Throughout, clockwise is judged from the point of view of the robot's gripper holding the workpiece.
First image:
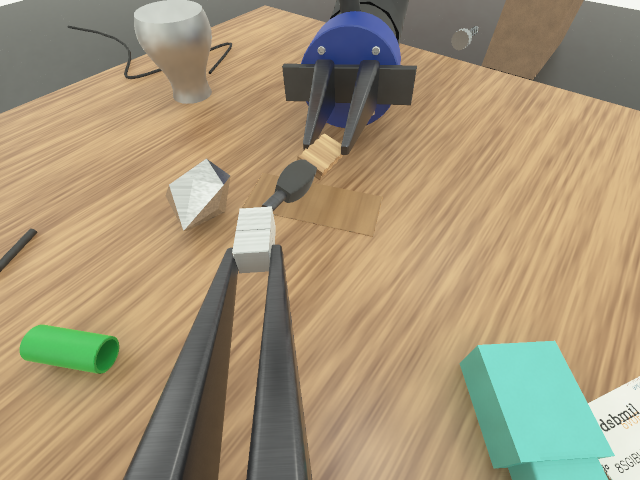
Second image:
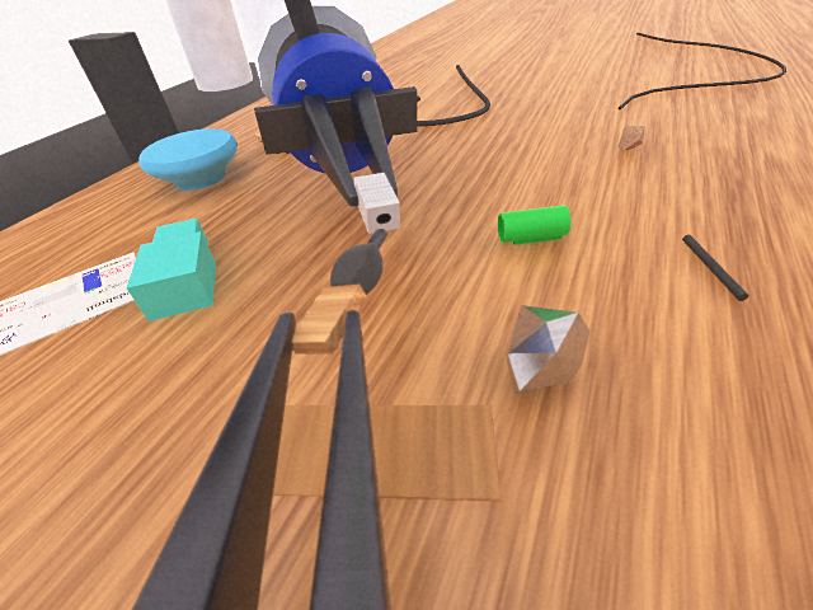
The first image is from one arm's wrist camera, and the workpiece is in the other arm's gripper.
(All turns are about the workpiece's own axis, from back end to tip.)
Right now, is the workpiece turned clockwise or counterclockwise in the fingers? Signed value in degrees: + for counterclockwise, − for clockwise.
21
